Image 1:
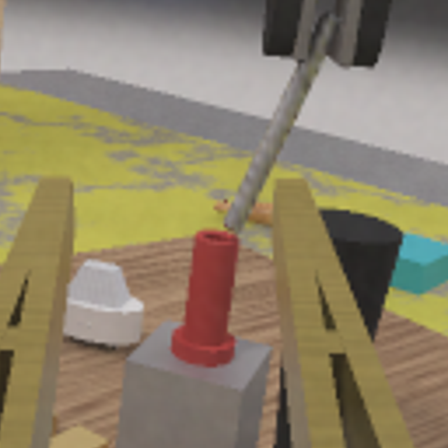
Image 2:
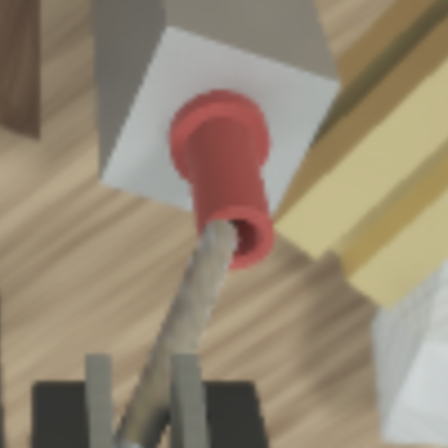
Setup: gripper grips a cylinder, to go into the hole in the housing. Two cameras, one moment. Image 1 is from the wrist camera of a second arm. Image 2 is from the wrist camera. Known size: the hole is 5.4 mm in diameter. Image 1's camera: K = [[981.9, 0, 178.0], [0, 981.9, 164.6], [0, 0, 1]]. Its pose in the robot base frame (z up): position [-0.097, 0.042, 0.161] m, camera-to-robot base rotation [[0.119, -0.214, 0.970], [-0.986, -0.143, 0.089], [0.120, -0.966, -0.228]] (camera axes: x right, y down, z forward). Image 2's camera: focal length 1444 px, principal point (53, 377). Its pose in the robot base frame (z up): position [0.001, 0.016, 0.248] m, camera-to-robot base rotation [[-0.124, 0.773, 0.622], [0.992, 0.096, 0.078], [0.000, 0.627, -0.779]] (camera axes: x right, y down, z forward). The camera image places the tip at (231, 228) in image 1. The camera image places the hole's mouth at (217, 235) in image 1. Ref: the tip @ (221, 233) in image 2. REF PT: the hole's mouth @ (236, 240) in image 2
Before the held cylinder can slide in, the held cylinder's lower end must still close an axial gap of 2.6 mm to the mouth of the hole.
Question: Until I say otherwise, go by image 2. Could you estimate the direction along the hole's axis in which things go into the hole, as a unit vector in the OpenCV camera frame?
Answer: [0.00, -0.63, 0.78]
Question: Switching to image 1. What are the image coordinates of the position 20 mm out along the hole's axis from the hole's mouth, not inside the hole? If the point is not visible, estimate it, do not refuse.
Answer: (230, 139)
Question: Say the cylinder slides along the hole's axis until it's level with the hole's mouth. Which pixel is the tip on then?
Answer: (229, 241)
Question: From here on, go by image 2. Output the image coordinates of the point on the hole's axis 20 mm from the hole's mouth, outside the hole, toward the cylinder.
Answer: (254, 342)
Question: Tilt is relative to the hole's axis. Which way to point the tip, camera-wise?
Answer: Toward the camera.
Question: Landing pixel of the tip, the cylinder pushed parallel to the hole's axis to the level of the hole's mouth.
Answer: (219, 221)
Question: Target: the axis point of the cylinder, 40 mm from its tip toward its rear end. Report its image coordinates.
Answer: (142, 426)
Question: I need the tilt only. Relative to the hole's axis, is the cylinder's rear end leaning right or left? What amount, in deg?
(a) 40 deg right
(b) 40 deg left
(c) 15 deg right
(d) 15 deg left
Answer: d
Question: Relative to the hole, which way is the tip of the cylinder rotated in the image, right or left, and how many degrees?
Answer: Right, 15 degrees
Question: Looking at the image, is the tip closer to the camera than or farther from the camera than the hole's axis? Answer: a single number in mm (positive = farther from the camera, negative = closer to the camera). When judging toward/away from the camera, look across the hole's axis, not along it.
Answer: -3.2
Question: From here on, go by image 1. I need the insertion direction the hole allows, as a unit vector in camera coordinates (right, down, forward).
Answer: [-0.12, 0.97, 0.23]
